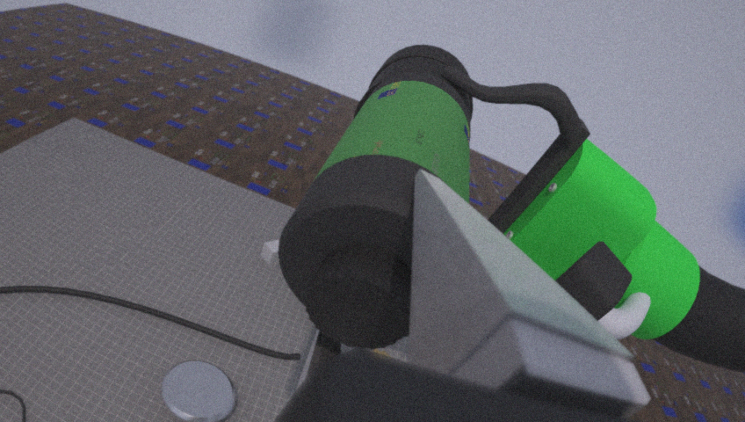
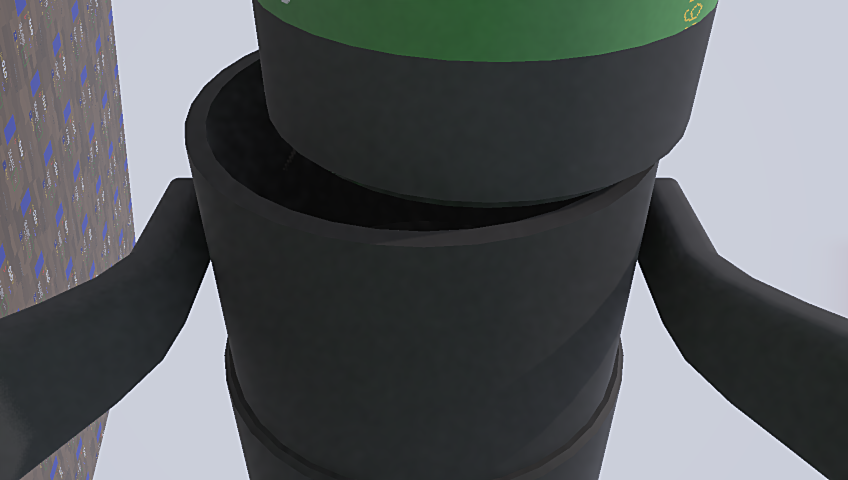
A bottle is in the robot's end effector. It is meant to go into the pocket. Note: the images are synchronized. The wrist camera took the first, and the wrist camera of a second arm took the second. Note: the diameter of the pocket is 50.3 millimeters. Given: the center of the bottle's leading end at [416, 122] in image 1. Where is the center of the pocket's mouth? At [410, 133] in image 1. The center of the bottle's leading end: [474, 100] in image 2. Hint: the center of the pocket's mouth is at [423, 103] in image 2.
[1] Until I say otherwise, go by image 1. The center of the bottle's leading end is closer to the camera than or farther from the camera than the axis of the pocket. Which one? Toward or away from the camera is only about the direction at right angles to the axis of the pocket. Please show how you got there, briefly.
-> Image 1: leading end at [416, 122], pocket at [410, 133]
Image 2: leading end at [474, 100], pocket at [423, 103]
Let g be the gap along the axis, d the offset away from image 1's camera, and s the offset to the right in image 1
s ≈ 1.0 mm
In image 1 it looks -5.4 mm out along the axis: 0.41 g + 0.91 d - 0.01 s = -5.4
In image 2 it looks 0.4 mm out along the axis: 0.89 g - 0.11 d - 0.44 s = 0.4
Solving: g = 0.2 mm, d = -6.0 mm
Final answer: Closer
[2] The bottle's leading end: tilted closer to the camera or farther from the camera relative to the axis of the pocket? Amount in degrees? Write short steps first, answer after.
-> If it were straight, the bottle would be seen about 23° from end-on
It's seen about 23° from end-on
Its tail end leans 23 - 23 = 0°
Final answer: 0°
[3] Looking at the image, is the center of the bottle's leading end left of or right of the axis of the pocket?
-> Right
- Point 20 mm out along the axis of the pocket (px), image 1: [404, 151]
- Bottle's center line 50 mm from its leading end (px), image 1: [400, 174]
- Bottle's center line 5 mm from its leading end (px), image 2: [476, 61]
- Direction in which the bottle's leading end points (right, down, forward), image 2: [0.00, 0.79, 0.61]
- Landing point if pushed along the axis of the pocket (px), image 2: [474, 101]
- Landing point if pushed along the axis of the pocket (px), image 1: [416, 122]
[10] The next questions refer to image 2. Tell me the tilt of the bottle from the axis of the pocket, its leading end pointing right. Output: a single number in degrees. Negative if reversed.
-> 0
